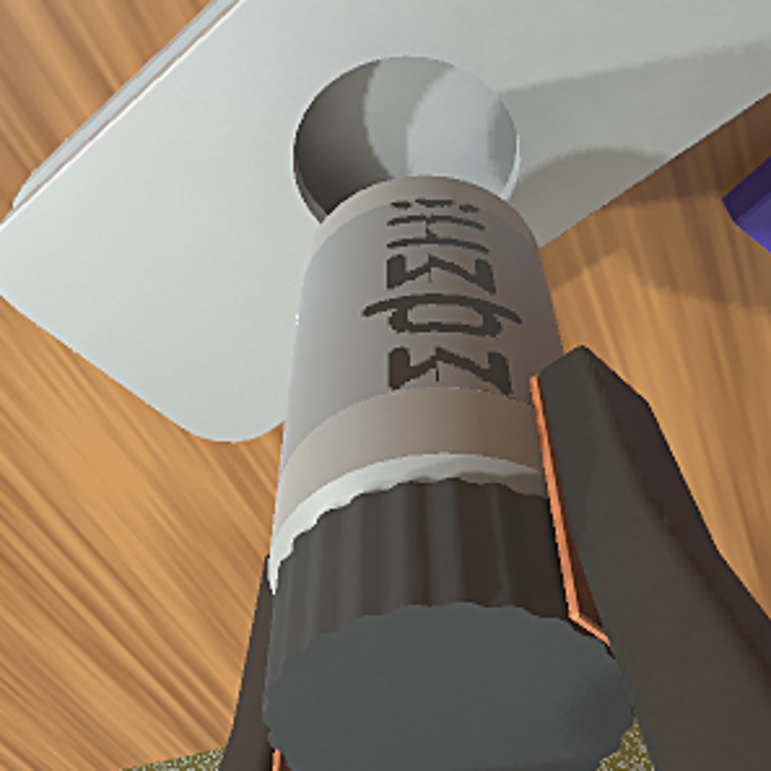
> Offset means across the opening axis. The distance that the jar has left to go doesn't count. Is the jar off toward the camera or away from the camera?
away from the camera
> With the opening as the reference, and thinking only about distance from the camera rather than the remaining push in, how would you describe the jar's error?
Further from the camera than the target
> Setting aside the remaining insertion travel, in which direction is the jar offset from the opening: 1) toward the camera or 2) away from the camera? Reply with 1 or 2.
2
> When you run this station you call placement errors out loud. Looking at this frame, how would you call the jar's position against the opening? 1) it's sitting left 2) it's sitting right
2
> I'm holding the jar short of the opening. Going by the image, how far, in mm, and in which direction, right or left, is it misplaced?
1.6 mm, right
